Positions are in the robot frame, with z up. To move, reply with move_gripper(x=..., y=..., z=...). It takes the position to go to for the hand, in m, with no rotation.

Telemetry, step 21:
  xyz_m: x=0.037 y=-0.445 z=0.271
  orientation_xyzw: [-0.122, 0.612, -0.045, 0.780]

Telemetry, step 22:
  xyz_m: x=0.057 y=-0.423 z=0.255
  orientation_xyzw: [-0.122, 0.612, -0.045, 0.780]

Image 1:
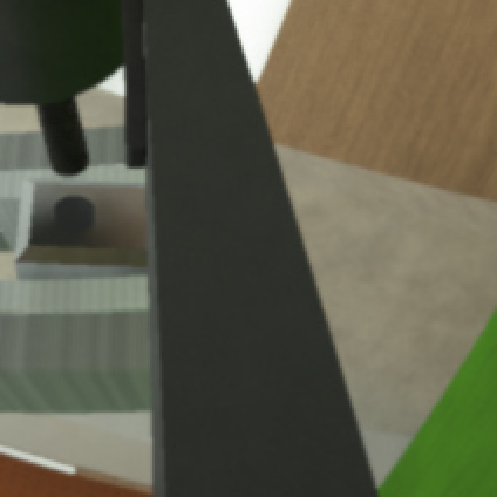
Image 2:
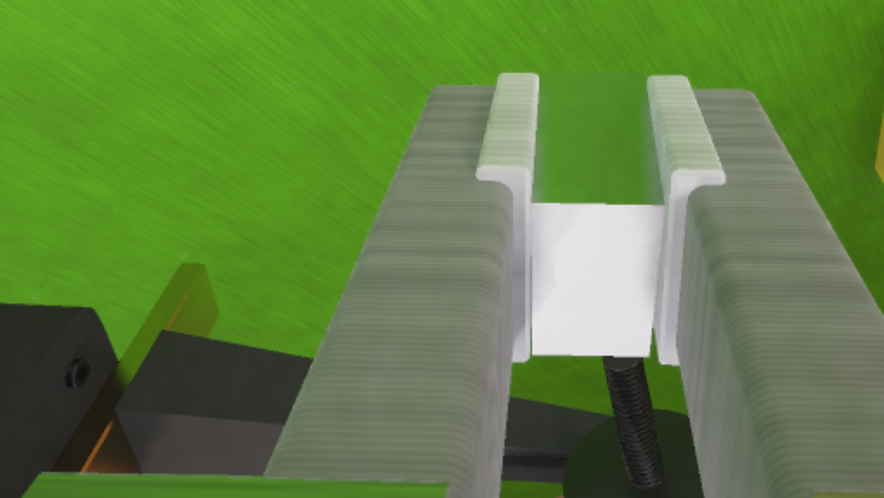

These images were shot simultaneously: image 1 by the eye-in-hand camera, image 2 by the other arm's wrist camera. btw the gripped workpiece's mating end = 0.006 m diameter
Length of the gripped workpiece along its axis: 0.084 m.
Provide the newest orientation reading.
[-0.122, 0.612, -0.045, 0.780]
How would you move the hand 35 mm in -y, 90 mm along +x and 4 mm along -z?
move_gripper(x=0.147, y=-0.458, z=0.251)
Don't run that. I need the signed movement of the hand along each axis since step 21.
x=0.020 y=0.022 z=-0.016
